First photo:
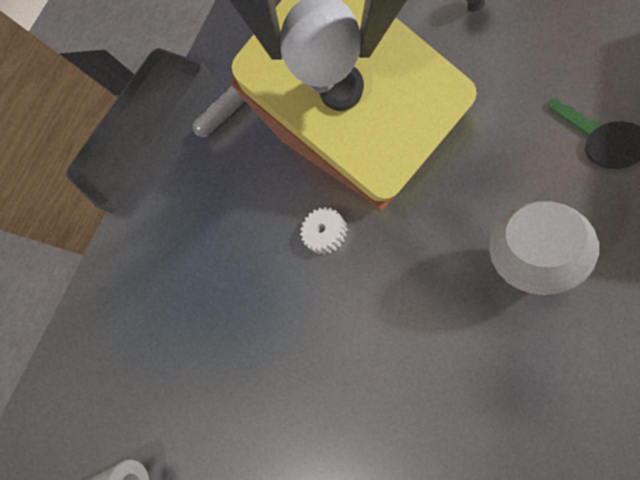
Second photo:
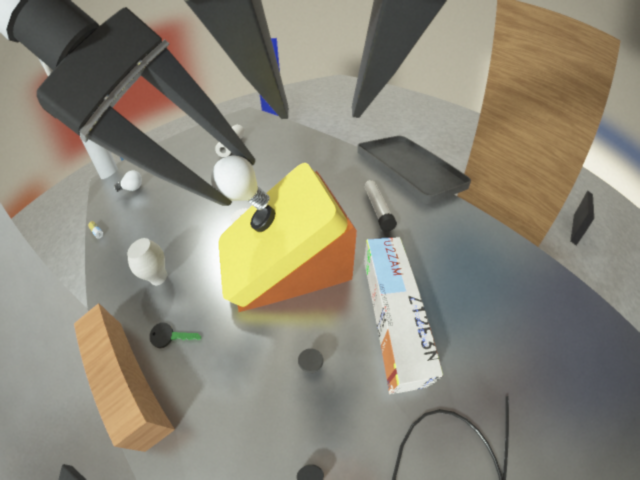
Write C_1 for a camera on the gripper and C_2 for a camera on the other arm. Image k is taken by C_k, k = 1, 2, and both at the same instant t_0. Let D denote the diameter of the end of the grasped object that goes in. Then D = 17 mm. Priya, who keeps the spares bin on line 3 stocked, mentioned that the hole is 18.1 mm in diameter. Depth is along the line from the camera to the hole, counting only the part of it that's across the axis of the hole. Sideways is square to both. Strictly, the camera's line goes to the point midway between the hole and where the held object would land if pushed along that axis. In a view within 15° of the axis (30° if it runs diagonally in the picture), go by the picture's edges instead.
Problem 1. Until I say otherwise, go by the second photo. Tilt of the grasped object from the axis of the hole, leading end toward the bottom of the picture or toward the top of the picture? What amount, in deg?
0.0°
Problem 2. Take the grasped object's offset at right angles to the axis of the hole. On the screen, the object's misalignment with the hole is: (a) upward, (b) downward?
(a) upward
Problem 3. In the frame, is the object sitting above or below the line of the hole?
Above
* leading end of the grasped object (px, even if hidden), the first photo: (320, 78)
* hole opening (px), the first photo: (341, 84)
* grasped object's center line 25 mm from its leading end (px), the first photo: (320, 57)
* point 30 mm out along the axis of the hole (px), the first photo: (344, 60)
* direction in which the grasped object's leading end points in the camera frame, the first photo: [0.01, -0.01, 1.00]
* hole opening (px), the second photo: (260, 216)
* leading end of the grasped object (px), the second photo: (263, 202)
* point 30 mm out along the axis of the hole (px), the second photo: (236, 198)
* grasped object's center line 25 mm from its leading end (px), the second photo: (244, 187)
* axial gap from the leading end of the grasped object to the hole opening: 4.8 mm
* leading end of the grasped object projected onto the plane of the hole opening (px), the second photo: (266, 205)
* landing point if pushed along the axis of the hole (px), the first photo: (321, 82)
